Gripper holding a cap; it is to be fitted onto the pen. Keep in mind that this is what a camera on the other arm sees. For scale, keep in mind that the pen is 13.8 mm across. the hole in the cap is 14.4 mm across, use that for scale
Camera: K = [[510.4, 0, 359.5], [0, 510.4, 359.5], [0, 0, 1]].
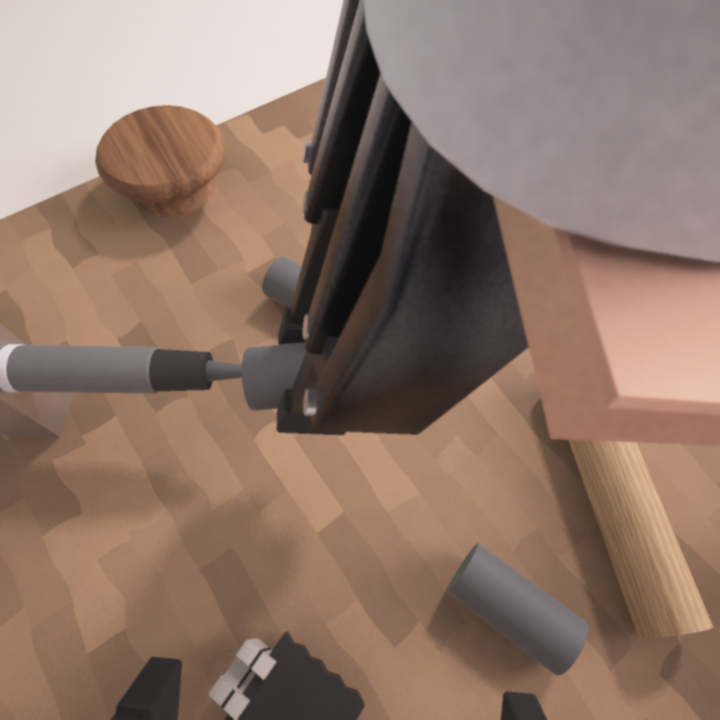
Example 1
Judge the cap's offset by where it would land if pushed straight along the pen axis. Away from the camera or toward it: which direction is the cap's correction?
Away from the camera.

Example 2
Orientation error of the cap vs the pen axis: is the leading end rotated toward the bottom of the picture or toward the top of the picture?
down

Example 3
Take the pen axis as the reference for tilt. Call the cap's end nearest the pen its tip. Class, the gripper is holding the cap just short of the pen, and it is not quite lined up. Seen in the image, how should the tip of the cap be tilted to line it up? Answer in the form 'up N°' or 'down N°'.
up 5.6°

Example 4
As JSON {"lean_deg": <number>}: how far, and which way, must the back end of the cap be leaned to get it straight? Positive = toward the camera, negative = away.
{"lean_deg": -3.4}

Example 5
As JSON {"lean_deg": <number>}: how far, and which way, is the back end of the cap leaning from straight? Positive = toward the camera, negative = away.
{"lean_deg": 3.4}

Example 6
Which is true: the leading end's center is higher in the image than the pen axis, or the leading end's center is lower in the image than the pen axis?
lower

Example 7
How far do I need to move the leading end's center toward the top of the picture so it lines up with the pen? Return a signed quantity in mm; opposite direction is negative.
2.3

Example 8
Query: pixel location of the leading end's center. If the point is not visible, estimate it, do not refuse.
(250,379)

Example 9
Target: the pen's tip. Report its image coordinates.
(242,371)

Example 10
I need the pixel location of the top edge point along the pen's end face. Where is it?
(242,365)

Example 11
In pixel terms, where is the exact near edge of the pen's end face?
(241,371)

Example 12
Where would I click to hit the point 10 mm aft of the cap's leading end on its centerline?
(284,376)

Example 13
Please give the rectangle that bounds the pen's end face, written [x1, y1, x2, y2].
[241, 365, 244, 377]

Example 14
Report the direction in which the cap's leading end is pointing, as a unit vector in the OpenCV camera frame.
[-1.00, 0.09, 0.05]

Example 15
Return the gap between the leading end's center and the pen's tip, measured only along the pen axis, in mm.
6.2

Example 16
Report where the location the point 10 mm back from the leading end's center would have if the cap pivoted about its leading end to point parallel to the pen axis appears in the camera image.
(285,379)

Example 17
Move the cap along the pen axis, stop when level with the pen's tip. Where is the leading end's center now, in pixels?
(228,378)

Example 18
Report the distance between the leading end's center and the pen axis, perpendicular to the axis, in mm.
18.0
